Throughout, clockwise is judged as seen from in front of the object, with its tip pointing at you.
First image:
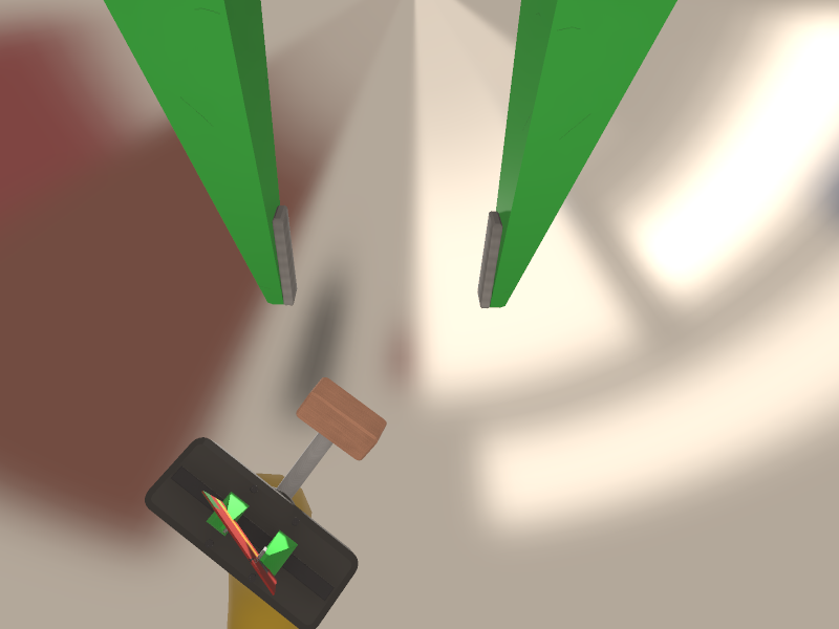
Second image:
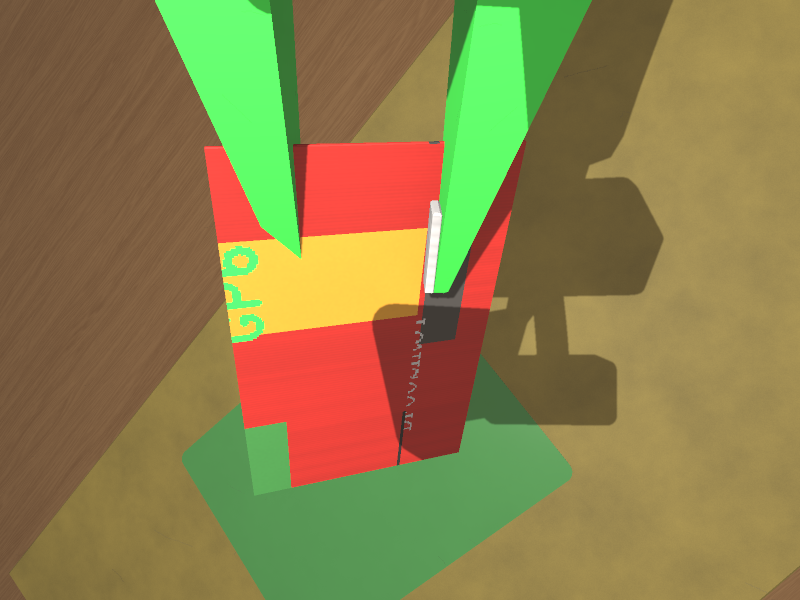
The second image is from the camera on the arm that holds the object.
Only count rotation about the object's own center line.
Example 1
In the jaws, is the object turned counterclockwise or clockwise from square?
clockwise
